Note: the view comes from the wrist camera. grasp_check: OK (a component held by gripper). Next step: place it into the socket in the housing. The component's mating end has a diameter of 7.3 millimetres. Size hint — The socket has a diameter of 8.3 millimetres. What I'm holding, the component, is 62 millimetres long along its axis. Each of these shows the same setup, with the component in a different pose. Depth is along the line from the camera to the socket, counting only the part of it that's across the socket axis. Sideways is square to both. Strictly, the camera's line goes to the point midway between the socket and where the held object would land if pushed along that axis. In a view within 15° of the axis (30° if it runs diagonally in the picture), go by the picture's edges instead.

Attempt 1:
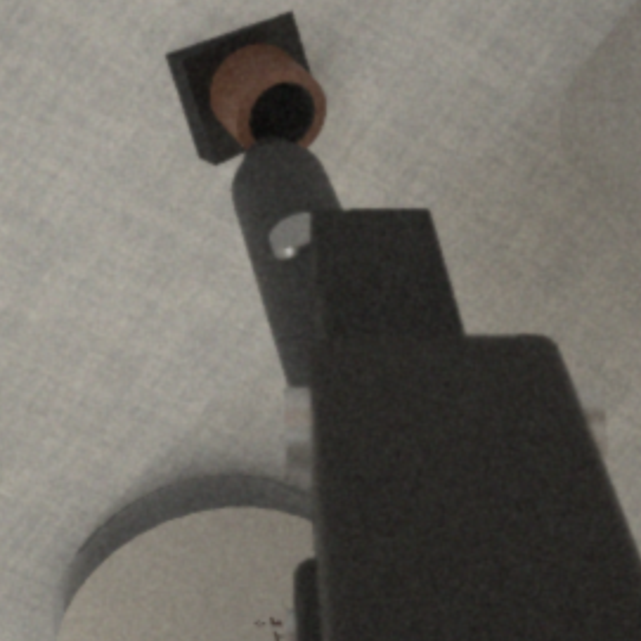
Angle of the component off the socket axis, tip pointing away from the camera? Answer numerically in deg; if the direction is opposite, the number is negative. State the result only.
10
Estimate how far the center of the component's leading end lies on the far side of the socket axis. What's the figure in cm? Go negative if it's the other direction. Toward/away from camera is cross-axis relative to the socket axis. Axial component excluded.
0.24
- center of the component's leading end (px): (270, 163)

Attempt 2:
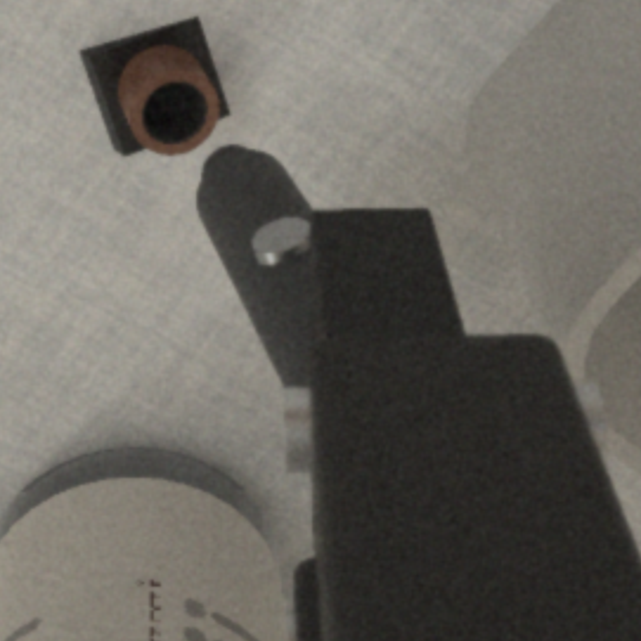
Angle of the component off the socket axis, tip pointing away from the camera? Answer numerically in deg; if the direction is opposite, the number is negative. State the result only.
2
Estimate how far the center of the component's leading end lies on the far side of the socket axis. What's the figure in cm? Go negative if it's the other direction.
0.15
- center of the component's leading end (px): (229, 171)

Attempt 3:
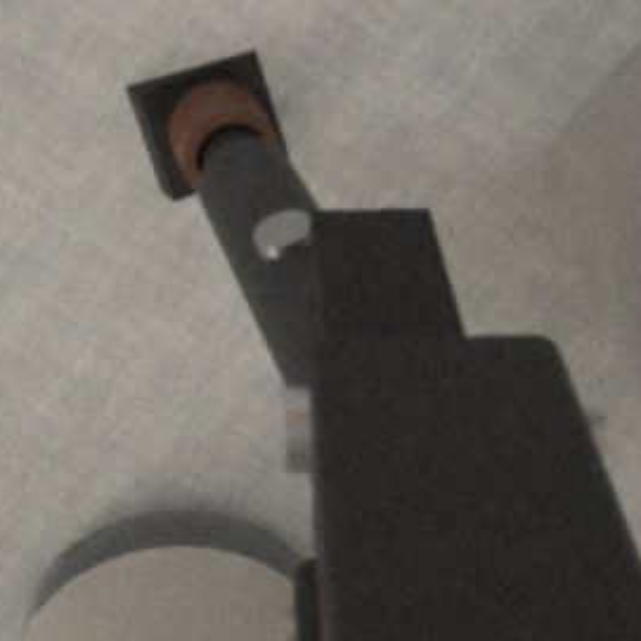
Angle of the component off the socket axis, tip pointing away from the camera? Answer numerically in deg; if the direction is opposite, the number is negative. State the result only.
0
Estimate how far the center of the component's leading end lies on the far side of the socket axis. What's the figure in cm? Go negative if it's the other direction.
0.00
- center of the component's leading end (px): (232, 157)

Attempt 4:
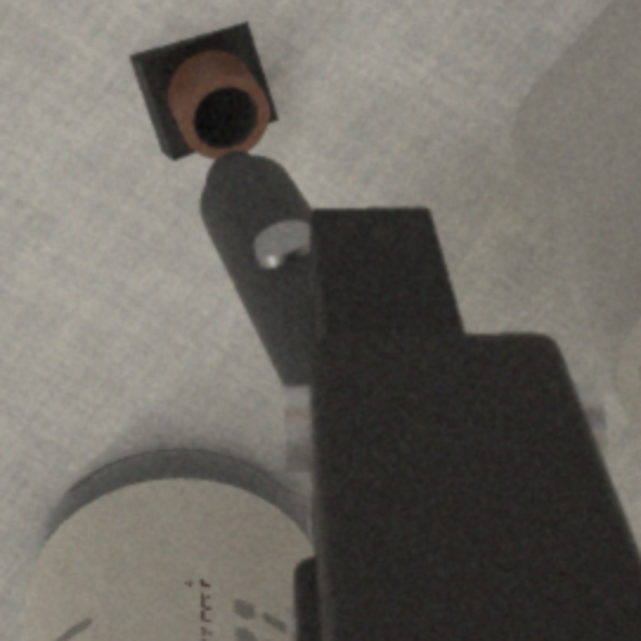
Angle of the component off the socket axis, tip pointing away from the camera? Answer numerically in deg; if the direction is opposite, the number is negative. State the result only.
3
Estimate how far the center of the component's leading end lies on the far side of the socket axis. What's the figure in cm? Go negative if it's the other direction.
-0.16
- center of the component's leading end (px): (234, 177)

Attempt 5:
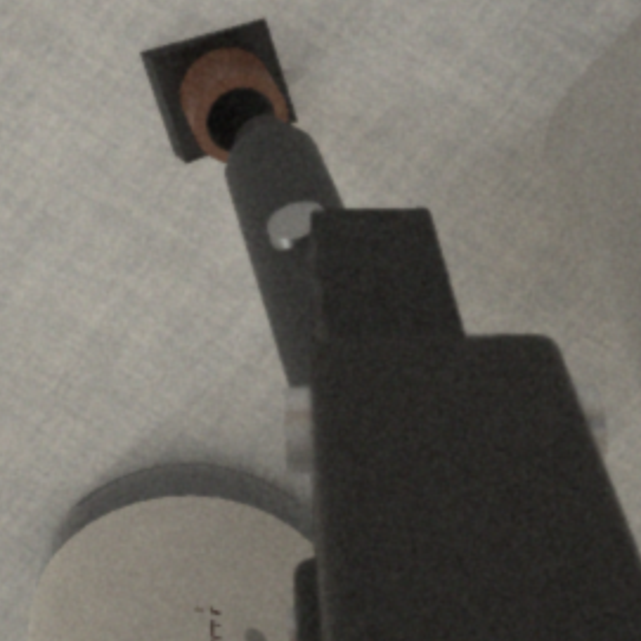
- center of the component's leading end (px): (263, 141)

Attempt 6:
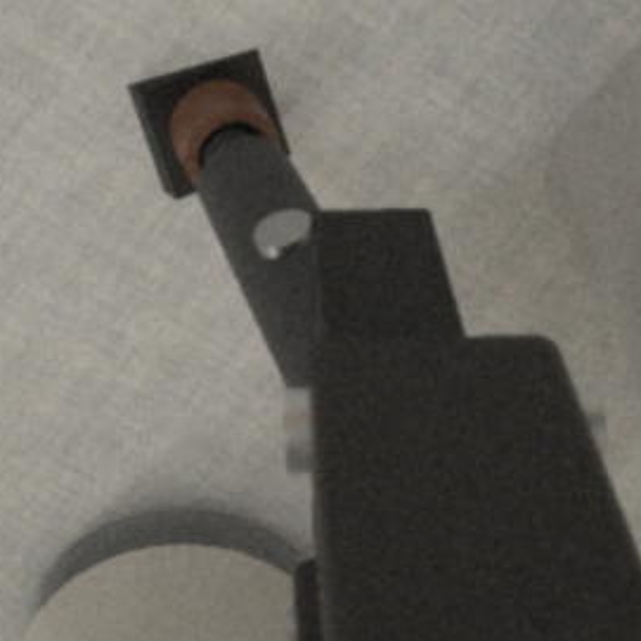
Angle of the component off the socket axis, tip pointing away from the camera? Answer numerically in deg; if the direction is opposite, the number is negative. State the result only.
0
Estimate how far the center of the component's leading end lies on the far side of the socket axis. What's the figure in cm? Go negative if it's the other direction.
-0.01
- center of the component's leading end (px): (231, 156)
